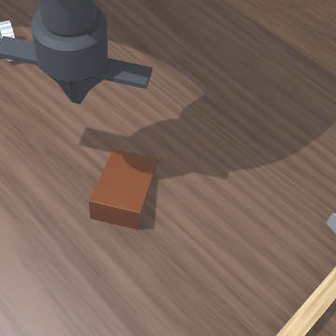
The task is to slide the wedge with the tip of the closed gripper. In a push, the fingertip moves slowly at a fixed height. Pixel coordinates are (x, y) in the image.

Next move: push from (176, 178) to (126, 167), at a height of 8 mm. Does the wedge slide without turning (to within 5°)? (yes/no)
no
